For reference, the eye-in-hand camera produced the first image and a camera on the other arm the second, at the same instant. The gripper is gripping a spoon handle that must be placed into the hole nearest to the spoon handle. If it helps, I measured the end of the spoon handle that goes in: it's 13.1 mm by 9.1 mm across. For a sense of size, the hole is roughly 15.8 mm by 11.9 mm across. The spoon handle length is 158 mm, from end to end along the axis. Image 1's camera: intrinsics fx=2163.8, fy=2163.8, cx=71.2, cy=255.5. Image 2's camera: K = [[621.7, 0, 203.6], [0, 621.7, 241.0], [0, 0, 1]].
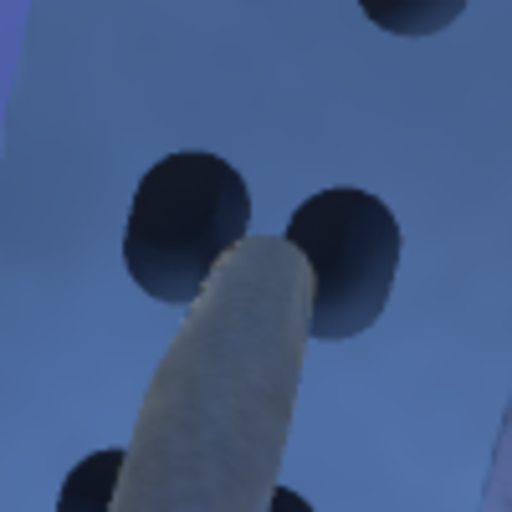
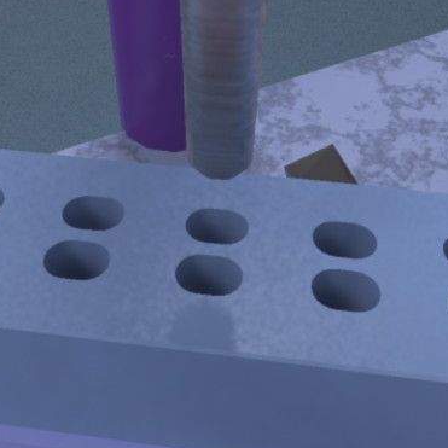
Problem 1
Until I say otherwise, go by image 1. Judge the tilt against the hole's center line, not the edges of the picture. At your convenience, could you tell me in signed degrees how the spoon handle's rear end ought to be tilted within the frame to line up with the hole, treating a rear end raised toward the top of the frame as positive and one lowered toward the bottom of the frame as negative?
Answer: -2°

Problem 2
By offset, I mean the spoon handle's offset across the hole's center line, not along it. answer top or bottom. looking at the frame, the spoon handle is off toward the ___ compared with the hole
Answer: bottom

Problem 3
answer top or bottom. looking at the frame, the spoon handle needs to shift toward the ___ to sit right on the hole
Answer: top

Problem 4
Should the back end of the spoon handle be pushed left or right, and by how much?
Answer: Right, 8°

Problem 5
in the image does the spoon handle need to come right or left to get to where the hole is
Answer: left

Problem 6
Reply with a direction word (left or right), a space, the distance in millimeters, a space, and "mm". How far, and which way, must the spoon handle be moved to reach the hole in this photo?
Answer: left 4.9 mm
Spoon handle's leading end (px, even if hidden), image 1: [259, 302]
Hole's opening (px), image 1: [186, 228]
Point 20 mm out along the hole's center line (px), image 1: [198, 262]
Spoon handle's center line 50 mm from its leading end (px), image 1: [217, 419]
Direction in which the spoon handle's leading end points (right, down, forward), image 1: [0.14, -0.13, 0.98]
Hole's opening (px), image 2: [209, 274]
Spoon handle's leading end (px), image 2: [219, 169]
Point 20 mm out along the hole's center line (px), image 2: [210, 214]
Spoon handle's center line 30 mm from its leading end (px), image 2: [221, 50]
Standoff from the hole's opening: 28.2 mm
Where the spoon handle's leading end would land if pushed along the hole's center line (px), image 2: [215, 257]
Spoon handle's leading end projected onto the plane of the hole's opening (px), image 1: [235, 249]
